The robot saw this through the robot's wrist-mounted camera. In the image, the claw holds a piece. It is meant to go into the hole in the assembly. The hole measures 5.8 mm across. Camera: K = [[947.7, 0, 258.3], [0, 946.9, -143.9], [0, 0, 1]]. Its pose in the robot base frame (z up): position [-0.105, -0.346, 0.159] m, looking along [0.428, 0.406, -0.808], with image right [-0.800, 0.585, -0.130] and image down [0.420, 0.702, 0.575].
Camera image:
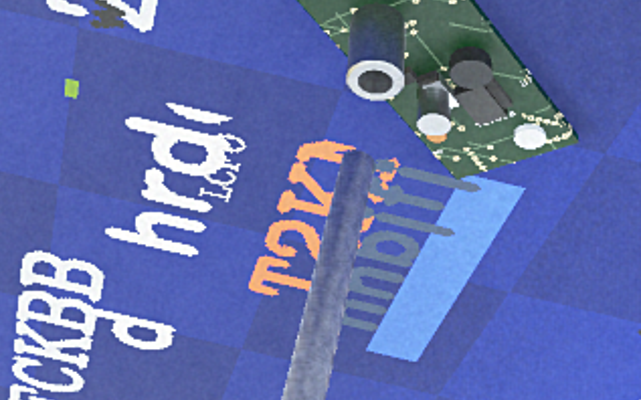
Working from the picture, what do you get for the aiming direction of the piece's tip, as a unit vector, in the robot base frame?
[-0.10, 0.10, -0.99]

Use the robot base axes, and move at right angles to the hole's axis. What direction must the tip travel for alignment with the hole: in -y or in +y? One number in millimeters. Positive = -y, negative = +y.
-3.5

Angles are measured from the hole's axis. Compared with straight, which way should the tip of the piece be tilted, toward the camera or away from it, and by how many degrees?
Toward the camera, 2°

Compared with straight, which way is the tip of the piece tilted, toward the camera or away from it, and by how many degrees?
Away from the camera, 2°

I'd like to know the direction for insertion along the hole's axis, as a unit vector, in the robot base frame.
[0.00, 0.00, -1.00]

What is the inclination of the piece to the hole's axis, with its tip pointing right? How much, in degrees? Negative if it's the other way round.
8

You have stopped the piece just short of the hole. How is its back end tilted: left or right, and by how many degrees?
Left, 8°

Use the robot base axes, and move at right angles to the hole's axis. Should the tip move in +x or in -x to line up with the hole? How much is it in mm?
0.0 mm

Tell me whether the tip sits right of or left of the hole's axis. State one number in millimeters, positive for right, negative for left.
-2.0

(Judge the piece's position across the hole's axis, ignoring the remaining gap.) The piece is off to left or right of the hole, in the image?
Left

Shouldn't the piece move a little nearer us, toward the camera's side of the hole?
No

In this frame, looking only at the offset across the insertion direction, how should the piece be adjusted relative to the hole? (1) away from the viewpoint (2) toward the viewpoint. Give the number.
1

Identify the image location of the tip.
(358, 161)

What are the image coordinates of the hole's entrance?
(375, 82)

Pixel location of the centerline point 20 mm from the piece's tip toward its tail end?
(330, 284)

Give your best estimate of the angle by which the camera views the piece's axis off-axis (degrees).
52°

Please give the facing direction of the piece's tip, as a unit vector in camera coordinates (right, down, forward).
[0.27, -0.54, 0.80]

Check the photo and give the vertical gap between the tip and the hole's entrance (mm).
17.9 mm

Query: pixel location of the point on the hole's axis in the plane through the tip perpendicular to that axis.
(371, 174)

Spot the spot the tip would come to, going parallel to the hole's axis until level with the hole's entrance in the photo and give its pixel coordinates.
(363, 69)

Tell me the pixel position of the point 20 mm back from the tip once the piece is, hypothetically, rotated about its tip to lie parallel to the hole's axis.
(351, 290)

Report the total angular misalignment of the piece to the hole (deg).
8°
